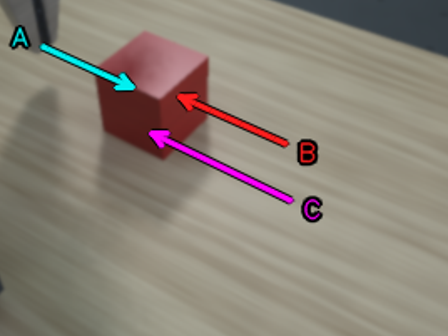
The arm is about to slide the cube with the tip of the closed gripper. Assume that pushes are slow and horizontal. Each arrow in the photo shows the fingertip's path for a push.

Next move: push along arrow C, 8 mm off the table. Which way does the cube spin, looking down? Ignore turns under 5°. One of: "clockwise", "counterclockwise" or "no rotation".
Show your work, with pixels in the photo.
The push goes from (290, 200) to (152, 133).
In the photo, it goes mostly left.
The center of mass is at (154, 94). Projected to the push's height, it's at (154, 104).
The push's line passes below the center of mass.
Pushing left, below the center of mass, turns it clockwise.
Answer: clockwise
